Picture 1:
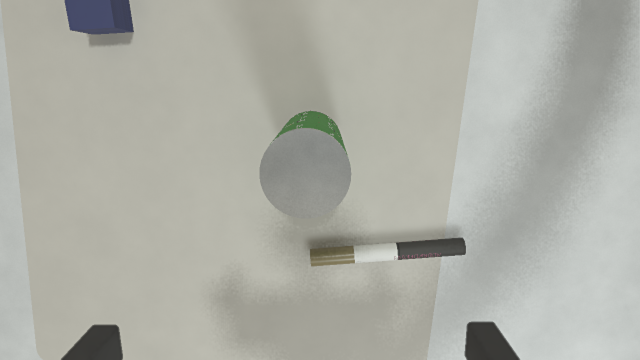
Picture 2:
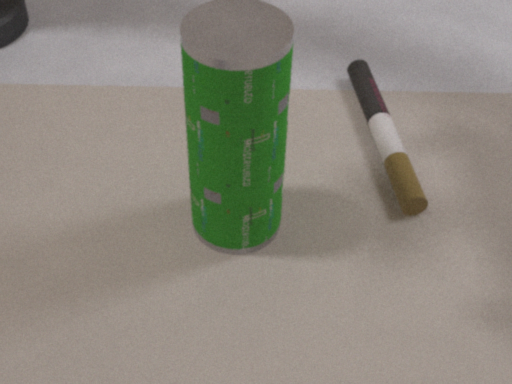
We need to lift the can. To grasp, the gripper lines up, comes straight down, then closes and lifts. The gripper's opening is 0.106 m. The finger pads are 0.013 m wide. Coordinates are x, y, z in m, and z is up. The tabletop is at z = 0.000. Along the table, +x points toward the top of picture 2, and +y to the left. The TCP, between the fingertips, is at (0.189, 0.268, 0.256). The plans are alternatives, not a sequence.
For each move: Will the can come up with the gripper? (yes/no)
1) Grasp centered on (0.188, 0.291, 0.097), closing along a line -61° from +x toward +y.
yes
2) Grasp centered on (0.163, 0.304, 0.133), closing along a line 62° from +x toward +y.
no
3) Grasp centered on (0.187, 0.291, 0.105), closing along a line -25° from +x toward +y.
yes
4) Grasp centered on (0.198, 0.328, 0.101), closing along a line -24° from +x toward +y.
no
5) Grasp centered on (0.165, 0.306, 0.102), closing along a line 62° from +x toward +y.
no
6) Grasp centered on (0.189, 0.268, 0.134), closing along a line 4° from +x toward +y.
no
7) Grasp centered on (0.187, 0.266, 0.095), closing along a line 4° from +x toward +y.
no
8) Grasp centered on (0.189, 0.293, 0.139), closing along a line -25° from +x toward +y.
no
